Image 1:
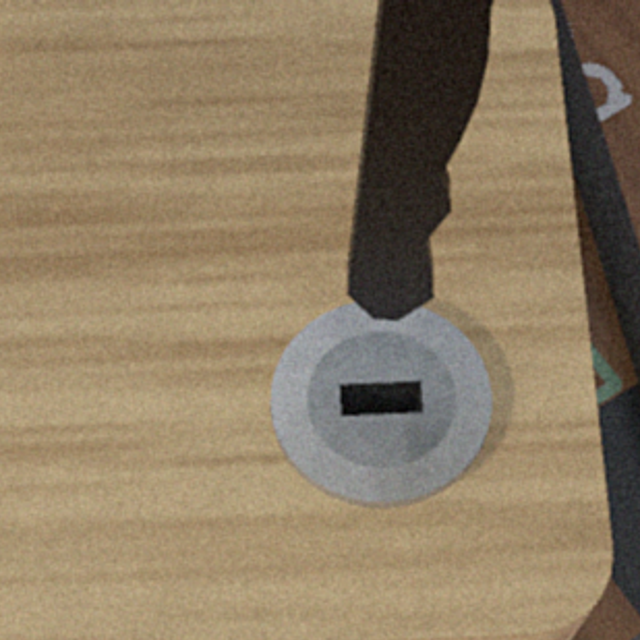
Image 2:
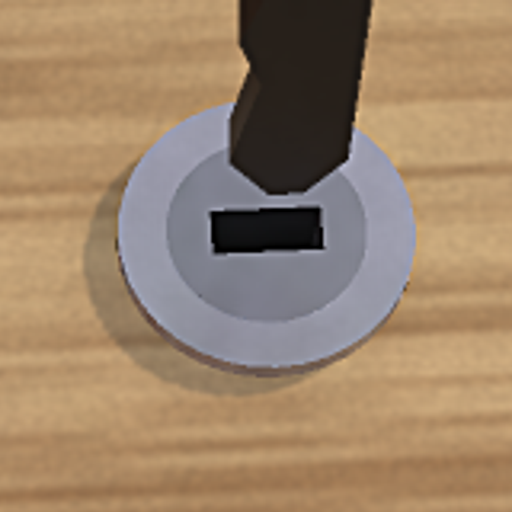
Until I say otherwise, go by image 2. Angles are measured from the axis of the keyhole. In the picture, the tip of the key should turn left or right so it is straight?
left
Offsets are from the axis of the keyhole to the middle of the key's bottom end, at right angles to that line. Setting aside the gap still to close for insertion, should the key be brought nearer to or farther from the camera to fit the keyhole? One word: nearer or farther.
farther
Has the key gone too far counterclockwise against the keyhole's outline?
No
